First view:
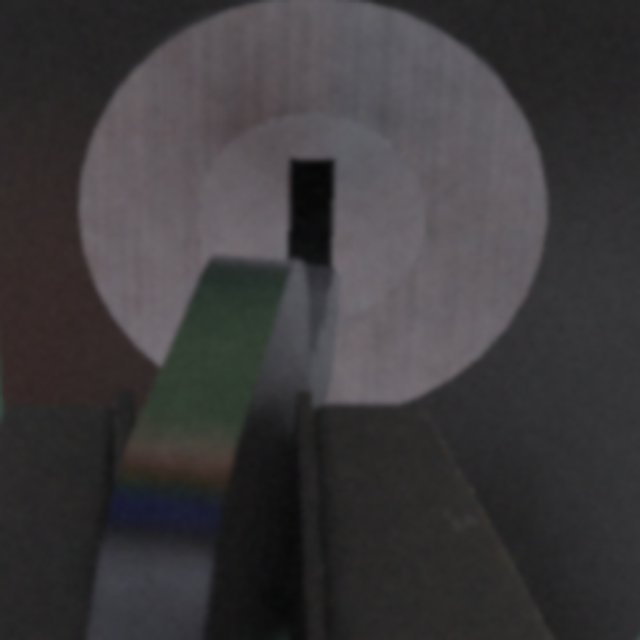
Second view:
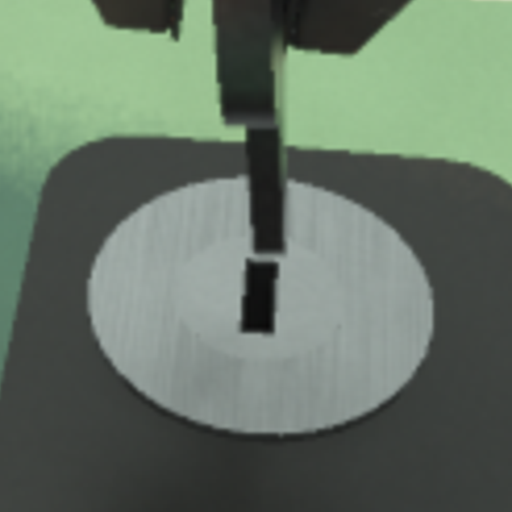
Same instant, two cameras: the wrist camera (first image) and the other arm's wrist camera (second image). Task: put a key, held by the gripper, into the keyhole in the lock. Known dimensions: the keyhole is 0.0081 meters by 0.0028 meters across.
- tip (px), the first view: (318, 291)
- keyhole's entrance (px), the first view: (310, 220)
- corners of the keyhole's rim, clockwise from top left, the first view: (288, 157), (336, 158), (331, 280), (286, 279)
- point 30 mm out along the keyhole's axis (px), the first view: (304, 509)
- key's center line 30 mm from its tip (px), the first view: (231, 611)
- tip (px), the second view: (272, 245)
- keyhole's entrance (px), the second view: (259, 296)
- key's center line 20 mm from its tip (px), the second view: (262, 39)
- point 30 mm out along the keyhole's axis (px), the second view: (291, 4)
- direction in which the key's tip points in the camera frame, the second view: [0.13, 0.71, 0.69]
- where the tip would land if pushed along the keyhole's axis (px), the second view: (265, 306)
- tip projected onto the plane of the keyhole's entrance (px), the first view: (318, 235)
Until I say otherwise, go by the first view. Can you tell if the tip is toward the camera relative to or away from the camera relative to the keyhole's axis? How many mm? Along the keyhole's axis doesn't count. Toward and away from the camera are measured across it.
away, 1.0 mm
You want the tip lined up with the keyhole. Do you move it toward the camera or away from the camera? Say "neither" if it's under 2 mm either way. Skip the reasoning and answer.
neither
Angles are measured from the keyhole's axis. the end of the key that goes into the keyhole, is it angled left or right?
right
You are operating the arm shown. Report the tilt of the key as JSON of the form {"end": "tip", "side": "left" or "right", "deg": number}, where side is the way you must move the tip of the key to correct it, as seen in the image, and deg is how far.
{"end": "tip", "side": "left", "deg": 6}
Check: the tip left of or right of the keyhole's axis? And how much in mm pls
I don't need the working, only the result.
right, 0.5 mm
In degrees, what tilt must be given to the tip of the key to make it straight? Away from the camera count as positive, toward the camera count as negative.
-2°
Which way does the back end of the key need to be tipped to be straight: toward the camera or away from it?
The back end needs to be tipped away from the camera.
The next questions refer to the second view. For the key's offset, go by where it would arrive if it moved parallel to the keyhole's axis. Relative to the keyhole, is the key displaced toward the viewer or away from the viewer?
Toward the viewer
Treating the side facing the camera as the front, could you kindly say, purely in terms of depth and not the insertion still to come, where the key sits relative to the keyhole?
In front of it
